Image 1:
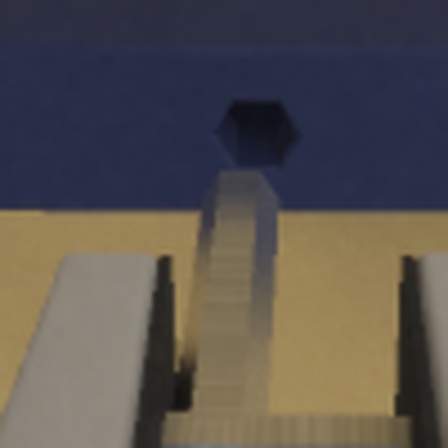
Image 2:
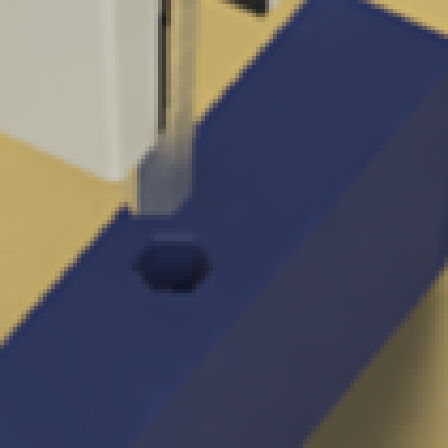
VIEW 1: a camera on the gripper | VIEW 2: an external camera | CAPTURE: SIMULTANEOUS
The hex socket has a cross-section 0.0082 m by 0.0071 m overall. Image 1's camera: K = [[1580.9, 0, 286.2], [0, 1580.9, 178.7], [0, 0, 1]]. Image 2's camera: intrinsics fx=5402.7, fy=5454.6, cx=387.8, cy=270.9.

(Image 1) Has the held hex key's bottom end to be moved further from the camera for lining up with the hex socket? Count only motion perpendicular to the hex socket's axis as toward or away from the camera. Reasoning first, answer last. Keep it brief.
Image 1: tip at [241, 197], hex socket at [256, 135]
Image 2: tip at [154, 196], hex socket at [172, 263]
Let g be the gap along the axis, d the offset away from image 1's camera, and s the offset to the right in image 1
s ≈ -1.0 mm
In image 1 it looks 6.0 mm out along the axis: 0.45 g + 0.89 d + 0.01 s = 6.0
In image 2 it looks 6.7 mm out along the axis: 0.7 g + 0.4 d - 0.59 s = 6.7
Solving: g = 6.8 mm, d = 3.3 mm
=> No
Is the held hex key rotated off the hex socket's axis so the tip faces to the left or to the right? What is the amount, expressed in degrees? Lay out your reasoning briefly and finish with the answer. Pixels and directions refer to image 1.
Tip at [241, 197]
30 mm back along its center line: [223, 383]
If it were straight, that would be at [227, 383]
The difference has a component of 4.4 px to the left
At about 12.86 px/mm, that's 4.4 / 12.86 = 0.3 mm
Its tail end leans asin(0.3 / 30) = 1° that way, so its tip points to the right
=> 1° right
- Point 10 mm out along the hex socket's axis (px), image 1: [253, 183]
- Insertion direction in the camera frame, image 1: [0.01, -0.47, 0.88]
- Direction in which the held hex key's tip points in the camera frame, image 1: [0.02, -0.47, 0.88]
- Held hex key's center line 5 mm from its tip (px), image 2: [155, 160]
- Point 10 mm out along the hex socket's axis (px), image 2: [175, 193]
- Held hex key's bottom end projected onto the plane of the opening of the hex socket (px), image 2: [152, 243]
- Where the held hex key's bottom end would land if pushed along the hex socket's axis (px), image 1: [243, 164]
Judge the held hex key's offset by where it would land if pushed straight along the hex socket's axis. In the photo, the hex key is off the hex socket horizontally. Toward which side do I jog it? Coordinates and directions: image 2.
The right side
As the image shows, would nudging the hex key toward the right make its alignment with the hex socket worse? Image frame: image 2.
No
